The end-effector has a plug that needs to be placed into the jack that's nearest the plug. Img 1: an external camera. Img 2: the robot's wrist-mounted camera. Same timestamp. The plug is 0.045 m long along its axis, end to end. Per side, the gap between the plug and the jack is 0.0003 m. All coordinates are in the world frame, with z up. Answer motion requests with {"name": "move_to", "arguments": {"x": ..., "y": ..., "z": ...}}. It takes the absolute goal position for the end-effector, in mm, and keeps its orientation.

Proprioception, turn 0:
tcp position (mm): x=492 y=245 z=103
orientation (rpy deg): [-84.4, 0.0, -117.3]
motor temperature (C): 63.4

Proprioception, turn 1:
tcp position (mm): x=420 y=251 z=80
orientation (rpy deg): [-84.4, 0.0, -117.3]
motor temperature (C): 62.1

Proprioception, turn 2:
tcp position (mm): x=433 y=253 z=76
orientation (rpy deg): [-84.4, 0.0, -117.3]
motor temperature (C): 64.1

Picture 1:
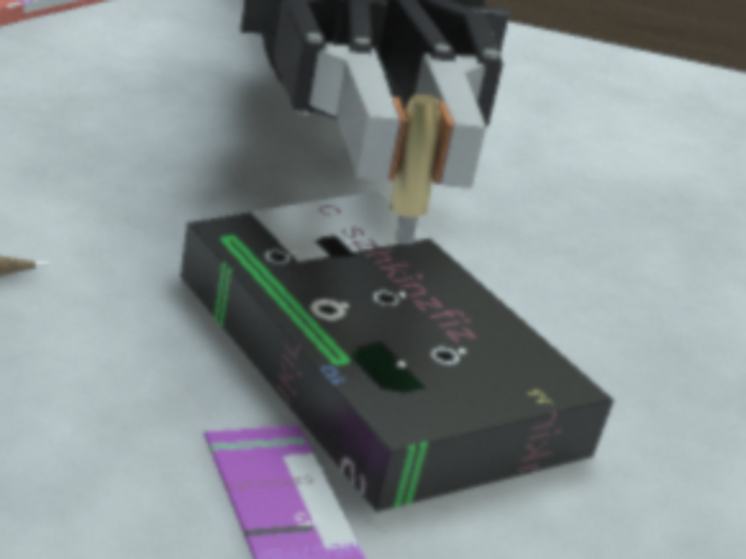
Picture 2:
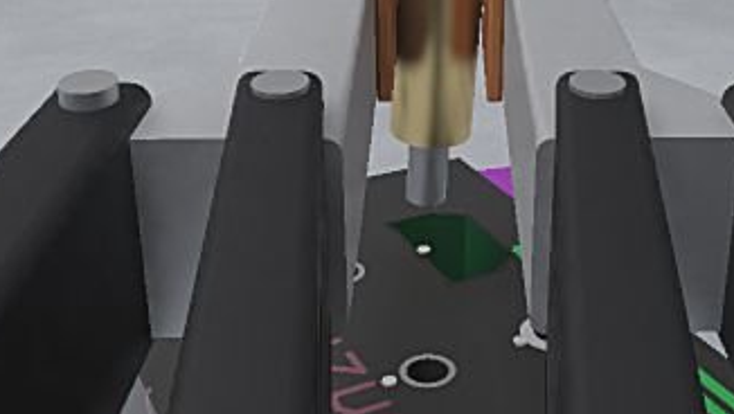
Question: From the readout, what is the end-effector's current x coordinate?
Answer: 433 mm
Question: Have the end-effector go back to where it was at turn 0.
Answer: {"name": "move_to", "arguments": {"x": 492, "y": 245, "z": 103}}
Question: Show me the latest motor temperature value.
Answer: 64.1 C
